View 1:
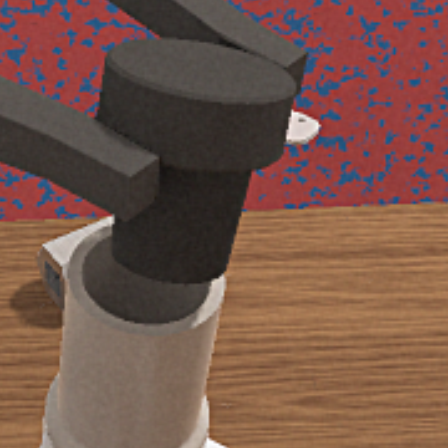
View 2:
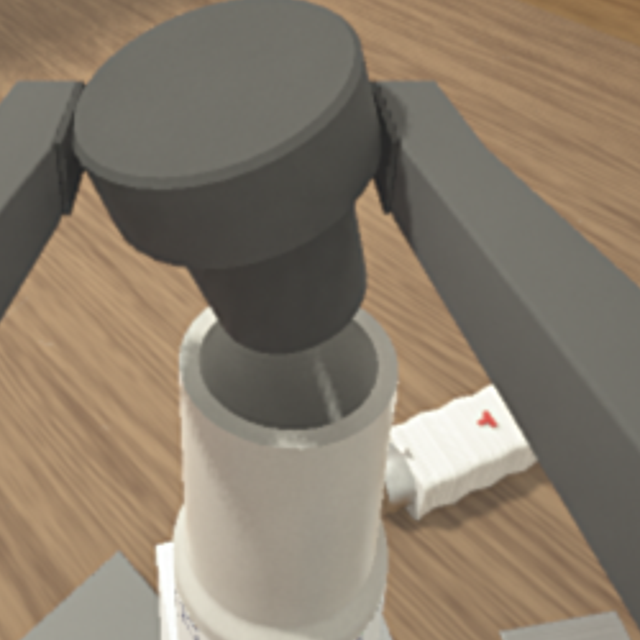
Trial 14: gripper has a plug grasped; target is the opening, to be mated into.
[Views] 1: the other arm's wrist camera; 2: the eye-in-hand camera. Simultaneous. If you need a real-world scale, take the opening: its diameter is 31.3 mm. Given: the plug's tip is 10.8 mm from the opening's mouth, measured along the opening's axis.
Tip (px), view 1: (169, 256)
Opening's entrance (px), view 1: (146, 275)
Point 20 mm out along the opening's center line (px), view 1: (155, 213)
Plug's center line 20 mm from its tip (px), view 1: (182, 176)
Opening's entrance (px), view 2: (288, 356)
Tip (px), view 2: (289, 285)
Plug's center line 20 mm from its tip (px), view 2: (260, 206)
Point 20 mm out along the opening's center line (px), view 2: (292, 264)
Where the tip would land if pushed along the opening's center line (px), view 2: (287, 332)
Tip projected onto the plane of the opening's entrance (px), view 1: (164, 288)
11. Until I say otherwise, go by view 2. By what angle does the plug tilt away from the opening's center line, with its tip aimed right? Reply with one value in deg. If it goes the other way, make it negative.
15
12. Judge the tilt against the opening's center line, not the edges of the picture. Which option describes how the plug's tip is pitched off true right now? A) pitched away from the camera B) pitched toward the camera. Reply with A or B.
A
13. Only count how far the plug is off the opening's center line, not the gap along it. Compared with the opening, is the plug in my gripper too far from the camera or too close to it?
It's too far from the camera.
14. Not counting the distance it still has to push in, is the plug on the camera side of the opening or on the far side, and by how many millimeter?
On the far side, 6 mm.
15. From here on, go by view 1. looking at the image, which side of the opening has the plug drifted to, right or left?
right
